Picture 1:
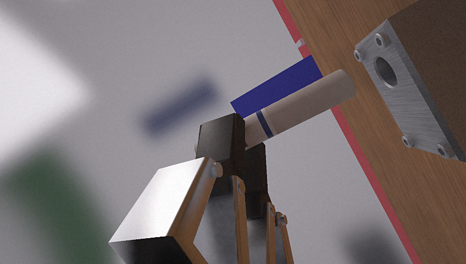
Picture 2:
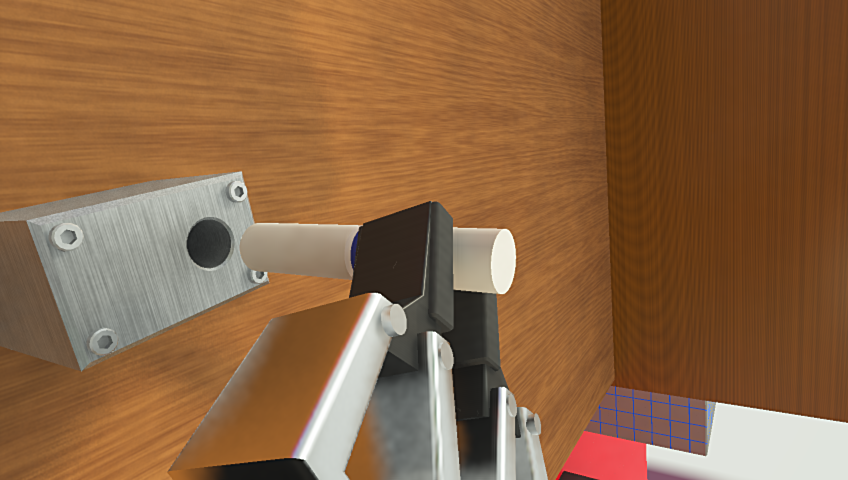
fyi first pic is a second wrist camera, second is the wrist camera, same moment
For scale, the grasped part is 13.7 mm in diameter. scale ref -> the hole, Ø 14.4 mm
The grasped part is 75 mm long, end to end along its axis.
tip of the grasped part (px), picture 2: (257, 246)
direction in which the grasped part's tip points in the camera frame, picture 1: [0.88, -0.45, -0.17]
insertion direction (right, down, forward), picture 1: [0.85, -0.48, -0.21]
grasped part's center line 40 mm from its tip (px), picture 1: (265, 123)
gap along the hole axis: 15 mm
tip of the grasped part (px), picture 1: (348, 82)
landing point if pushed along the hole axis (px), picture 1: (382, 63)
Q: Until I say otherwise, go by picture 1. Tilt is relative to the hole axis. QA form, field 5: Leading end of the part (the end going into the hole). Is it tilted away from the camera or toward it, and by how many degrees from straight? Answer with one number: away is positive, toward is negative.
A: 2°
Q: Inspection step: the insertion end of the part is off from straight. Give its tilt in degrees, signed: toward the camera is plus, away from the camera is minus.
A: -2°
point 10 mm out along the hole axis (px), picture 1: (362, 84)
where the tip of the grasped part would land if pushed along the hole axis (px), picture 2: (224, 246)
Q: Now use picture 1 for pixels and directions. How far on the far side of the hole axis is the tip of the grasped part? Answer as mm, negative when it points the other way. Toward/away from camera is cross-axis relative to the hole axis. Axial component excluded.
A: -2
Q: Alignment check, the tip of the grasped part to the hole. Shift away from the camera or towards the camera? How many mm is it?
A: away, 2 mm
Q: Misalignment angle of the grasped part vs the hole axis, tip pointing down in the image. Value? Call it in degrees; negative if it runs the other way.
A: 2
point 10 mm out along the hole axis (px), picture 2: (232, 244)
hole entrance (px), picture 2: (211, 243)
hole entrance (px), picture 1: (384, 72)
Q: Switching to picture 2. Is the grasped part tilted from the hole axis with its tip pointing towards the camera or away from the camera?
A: towards
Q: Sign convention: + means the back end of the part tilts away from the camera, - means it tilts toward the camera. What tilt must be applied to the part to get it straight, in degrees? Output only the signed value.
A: -3
